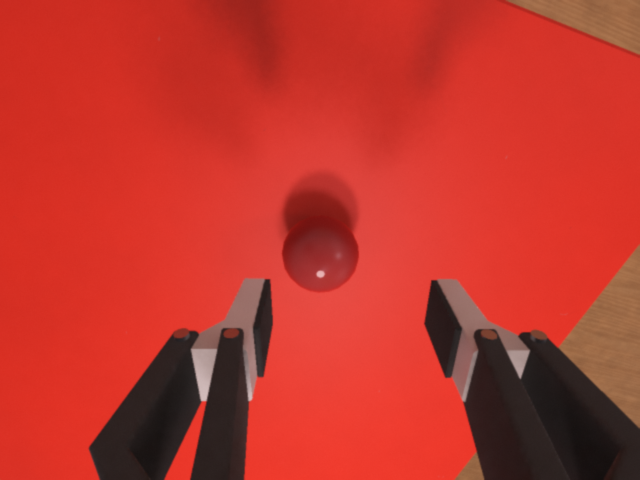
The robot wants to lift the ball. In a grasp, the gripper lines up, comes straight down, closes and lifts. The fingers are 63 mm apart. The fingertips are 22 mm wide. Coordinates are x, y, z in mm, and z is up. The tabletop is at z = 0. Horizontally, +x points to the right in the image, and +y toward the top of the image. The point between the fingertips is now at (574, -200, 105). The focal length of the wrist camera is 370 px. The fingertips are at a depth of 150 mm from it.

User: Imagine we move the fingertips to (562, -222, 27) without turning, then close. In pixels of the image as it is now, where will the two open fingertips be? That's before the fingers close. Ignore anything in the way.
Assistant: (269, 255) and (370, 256)

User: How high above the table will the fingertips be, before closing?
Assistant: 27 mm

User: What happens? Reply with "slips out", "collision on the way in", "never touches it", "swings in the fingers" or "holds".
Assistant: holds
